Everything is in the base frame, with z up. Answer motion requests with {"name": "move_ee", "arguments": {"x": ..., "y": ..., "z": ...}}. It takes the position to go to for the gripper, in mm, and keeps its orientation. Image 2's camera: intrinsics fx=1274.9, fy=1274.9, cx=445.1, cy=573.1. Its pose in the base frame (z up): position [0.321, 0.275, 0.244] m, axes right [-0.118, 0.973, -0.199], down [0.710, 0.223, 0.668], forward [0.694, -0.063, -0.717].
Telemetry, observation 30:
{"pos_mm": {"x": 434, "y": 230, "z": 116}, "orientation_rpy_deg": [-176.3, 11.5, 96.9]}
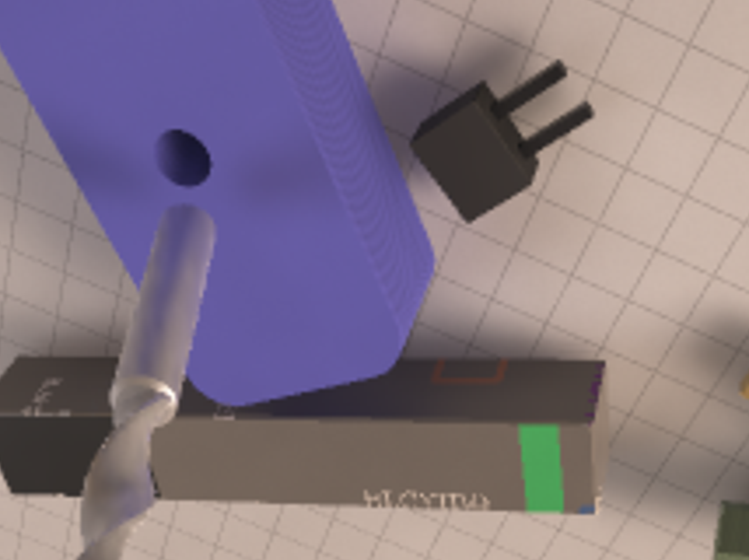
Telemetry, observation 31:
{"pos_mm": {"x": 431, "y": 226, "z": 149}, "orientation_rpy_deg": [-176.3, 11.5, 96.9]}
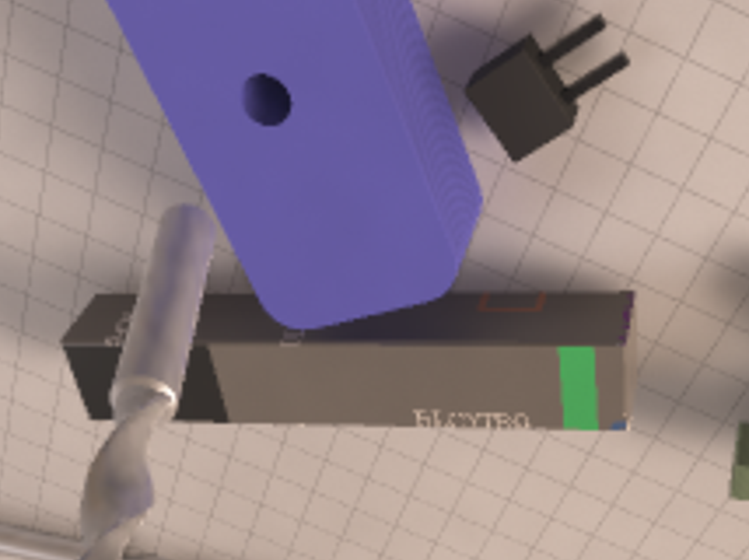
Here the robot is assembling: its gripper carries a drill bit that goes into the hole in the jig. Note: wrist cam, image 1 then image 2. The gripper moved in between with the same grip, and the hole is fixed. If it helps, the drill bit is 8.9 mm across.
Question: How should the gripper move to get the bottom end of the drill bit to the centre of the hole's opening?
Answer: {"name": "move_ee", "arguments": {"x": 428, "y": 226, "z": 107}}
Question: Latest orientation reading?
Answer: [-176.3, 11.5, 96.9]
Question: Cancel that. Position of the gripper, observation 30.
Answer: {"x": 434, "y": 230, "z": 116}
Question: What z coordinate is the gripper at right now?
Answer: 149
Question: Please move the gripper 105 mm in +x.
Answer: {"name": "move_ee", "arguments": {"x": 536, "y": 226, "z": 149}}
